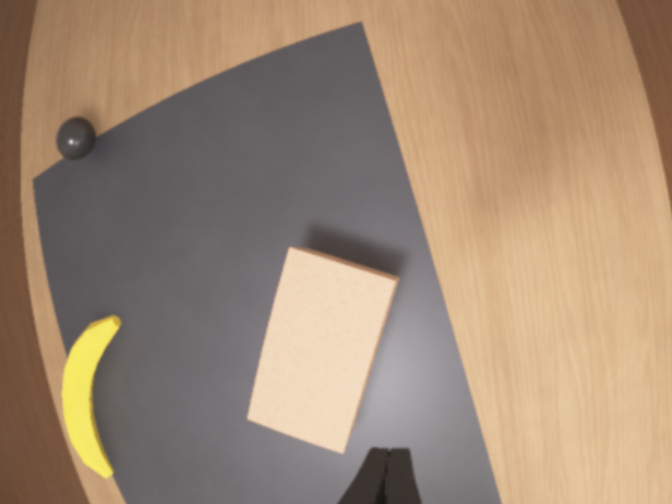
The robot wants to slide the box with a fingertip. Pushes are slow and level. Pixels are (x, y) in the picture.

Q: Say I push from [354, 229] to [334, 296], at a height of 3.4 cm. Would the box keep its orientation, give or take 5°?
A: Yes.
